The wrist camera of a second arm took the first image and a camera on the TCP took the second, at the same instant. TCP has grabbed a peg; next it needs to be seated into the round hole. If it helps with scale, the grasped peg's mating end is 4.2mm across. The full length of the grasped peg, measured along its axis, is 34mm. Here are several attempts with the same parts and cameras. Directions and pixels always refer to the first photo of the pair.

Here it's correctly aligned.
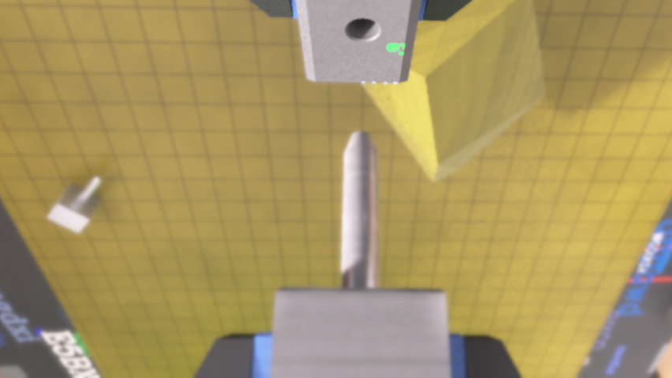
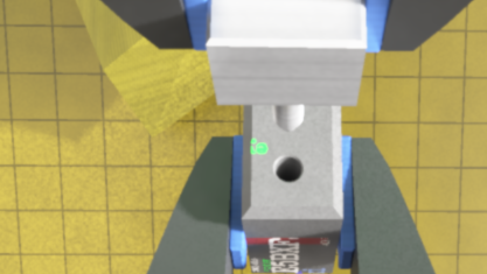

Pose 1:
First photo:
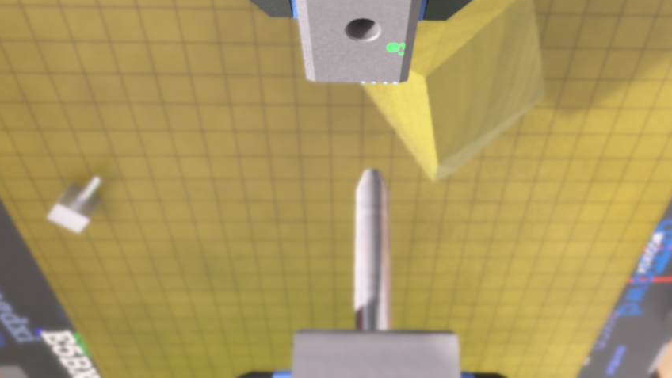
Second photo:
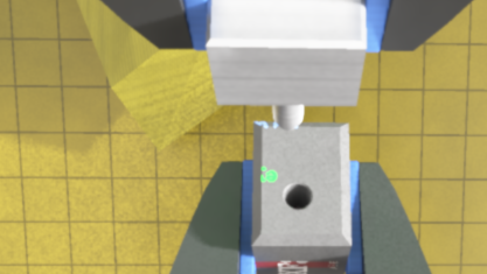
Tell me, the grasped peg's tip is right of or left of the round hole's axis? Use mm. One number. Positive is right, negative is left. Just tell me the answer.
1
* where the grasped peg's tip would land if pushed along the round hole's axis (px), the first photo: (373,47)

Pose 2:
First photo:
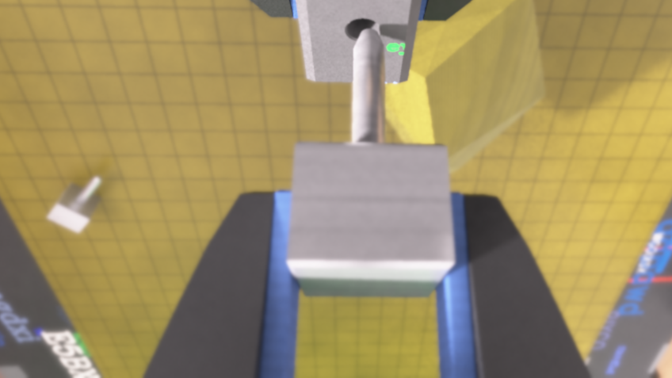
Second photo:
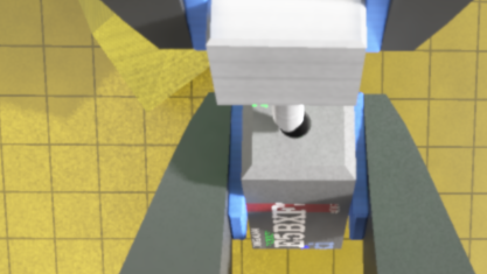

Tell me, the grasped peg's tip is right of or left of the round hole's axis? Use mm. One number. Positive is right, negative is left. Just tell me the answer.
1
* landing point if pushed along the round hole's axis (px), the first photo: (369,27)

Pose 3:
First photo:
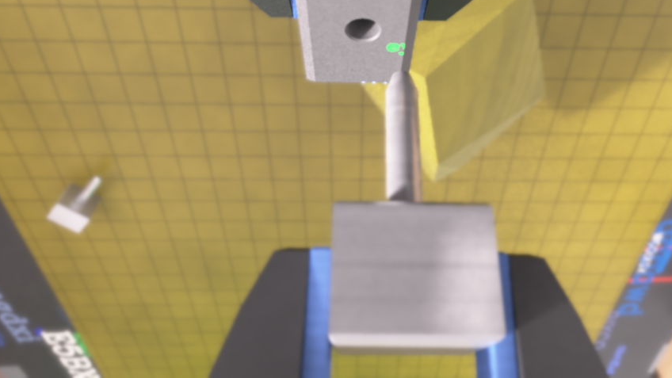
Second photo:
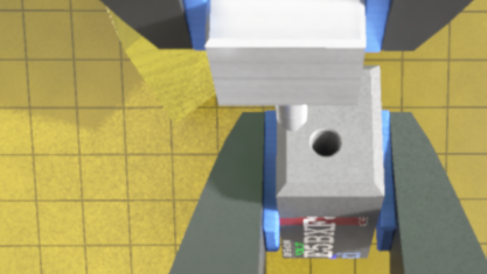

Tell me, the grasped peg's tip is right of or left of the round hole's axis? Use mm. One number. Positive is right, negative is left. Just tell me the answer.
5
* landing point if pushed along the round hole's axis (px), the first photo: (400,28)
